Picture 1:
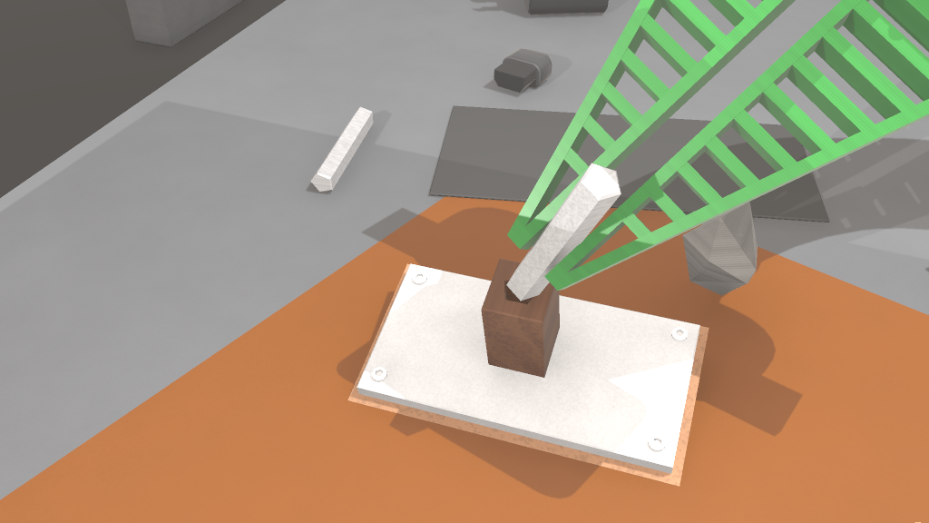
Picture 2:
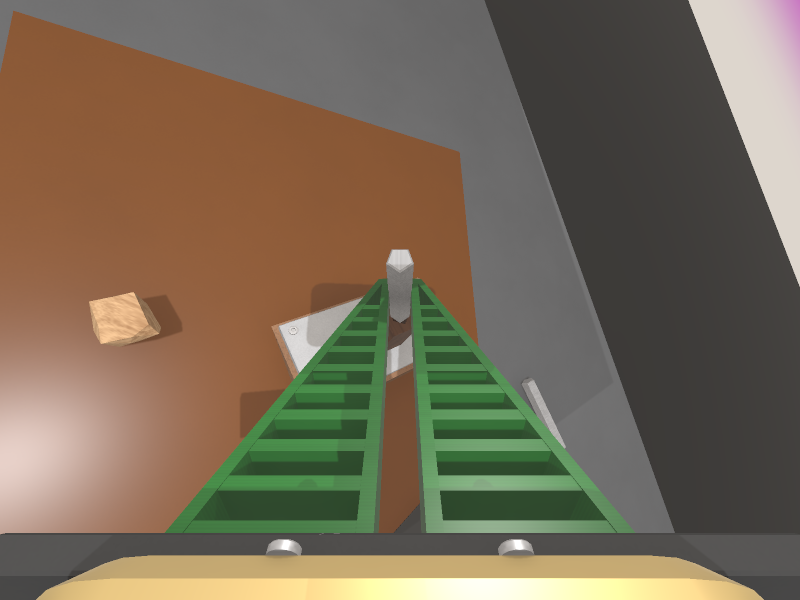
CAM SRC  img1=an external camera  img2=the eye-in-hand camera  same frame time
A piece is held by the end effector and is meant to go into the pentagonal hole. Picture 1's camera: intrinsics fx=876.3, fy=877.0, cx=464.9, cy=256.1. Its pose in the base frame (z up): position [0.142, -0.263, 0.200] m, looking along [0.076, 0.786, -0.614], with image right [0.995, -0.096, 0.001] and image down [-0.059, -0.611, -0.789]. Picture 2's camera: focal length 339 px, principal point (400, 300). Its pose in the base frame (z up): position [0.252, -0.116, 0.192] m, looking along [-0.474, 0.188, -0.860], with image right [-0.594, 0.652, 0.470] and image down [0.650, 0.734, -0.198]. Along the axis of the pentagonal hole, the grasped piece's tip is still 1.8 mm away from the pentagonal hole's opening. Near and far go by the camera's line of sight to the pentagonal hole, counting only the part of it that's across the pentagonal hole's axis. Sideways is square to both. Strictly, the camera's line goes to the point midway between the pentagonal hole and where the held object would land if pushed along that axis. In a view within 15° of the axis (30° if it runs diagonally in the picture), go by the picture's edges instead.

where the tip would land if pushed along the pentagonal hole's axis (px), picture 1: (523, 289)

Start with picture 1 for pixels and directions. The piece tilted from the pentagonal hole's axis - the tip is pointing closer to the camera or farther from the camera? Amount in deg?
11 deg farther
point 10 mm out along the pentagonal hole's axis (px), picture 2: (407, 306)

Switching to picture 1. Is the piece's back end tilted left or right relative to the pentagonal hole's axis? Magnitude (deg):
19 deg right
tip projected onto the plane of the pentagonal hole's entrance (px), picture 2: (398, 315)
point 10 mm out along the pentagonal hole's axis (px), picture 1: (519, 268)
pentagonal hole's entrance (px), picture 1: (520, 289)
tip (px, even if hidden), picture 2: (400, 313)
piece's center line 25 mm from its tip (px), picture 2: (400, 294)
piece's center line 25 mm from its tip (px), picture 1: (553, 246)
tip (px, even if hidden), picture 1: (523, 285)
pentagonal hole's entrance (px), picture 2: (399, 314)

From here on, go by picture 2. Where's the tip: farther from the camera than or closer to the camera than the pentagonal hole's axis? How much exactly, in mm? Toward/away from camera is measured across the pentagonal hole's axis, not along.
0.7 mm closer
